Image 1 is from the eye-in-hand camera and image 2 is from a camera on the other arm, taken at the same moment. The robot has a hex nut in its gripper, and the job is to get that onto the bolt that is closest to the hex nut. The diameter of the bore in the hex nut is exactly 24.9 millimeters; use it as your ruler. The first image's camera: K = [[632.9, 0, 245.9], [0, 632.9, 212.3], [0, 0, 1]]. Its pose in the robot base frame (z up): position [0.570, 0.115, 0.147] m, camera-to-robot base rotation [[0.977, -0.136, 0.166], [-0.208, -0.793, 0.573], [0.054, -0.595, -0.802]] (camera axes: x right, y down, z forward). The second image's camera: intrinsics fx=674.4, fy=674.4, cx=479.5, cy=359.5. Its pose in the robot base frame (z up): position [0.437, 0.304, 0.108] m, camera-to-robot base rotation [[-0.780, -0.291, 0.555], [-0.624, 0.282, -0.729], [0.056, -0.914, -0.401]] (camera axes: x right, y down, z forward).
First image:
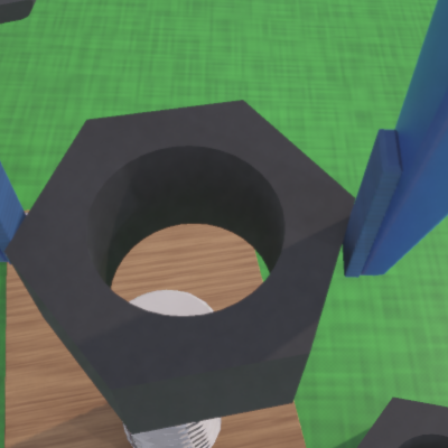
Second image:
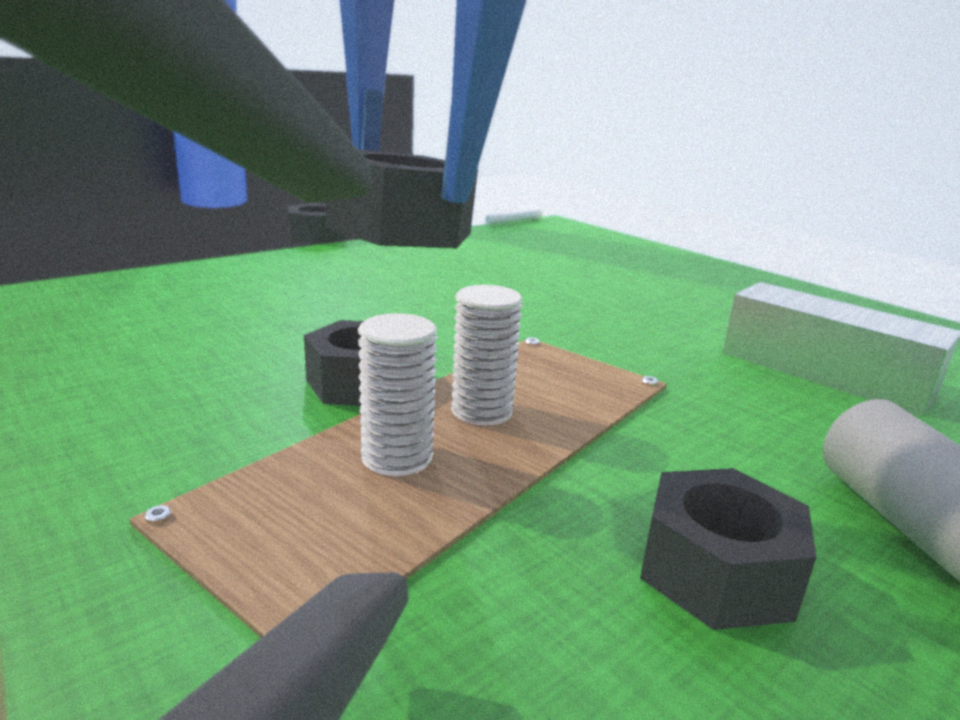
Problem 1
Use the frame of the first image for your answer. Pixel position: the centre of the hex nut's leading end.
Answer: [192, 293]
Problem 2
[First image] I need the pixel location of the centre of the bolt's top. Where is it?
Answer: [164, 341]
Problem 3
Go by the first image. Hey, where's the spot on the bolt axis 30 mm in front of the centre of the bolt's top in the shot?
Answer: [154, 256]
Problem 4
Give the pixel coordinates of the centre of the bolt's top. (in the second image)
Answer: [398, 326]
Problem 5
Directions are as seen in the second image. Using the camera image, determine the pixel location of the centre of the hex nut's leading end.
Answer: [400, 231]
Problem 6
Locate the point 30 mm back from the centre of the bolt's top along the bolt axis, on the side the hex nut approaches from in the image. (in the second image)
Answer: [399, 227]
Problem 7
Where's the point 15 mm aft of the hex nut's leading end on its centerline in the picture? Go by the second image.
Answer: [405, 180]
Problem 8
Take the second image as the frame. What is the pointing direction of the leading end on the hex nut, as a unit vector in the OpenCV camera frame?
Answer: [-0.12, 0.92, 0.37]
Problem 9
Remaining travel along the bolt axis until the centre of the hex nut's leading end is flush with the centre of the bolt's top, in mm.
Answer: 27.0 mm
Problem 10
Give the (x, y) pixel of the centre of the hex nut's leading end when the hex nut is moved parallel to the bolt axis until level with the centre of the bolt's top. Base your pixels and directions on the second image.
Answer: [400, 317]
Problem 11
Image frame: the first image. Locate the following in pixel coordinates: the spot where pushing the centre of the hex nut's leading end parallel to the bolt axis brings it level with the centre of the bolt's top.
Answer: [194, 364]
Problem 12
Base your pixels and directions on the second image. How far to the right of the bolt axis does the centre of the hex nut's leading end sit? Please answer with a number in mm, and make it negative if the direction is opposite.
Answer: 0.6
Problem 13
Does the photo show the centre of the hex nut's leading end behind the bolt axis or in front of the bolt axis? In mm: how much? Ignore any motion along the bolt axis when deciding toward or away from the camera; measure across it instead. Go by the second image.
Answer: behind, 7.4 mm
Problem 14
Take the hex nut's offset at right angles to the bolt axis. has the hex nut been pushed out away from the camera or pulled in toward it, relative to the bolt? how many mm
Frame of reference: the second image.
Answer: pushed out away from the camera, 7.4 mm
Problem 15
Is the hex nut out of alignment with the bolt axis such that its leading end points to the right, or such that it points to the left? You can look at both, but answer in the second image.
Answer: left
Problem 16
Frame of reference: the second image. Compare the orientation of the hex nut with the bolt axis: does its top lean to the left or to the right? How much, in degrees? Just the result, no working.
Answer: right, 4°
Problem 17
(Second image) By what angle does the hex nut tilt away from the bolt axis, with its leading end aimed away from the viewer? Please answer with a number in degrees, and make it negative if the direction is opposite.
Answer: -1
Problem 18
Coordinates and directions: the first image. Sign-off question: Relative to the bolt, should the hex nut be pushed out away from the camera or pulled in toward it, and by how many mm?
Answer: Out away from the camera, 5.3 mm
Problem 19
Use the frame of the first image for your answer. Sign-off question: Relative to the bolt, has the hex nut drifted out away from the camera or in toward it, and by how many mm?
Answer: In toward the camera, 5.3 mm
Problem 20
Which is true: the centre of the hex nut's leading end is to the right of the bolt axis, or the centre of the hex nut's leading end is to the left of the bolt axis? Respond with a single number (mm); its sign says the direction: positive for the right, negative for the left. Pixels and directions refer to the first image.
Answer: 5.3
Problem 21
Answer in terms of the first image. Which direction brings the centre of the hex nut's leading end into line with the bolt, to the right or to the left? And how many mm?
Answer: left, 5.3 mm
